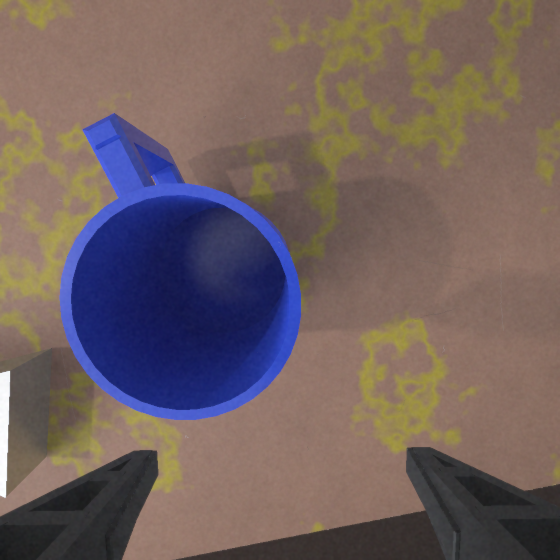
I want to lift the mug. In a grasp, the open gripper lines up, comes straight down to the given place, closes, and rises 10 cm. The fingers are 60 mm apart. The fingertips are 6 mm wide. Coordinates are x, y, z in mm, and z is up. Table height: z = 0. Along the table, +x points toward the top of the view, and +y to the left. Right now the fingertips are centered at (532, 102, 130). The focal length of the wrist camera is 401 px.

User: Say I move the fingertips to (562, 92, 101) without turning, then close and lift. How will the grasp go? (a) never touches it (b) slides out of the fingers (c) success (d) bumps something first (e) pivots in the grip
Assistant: a

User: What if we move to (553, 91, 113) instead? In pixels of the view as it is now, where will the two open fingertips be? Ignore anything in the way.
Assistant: (213, 352) and (428, 350)

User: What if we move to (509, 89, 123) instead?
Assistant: (216, 524) and (440, 521)

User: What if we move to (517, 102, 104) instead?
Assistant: (185, 456) and (377, 454)

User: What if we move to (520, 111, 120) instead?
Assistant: (136, 480) and (356, 477)
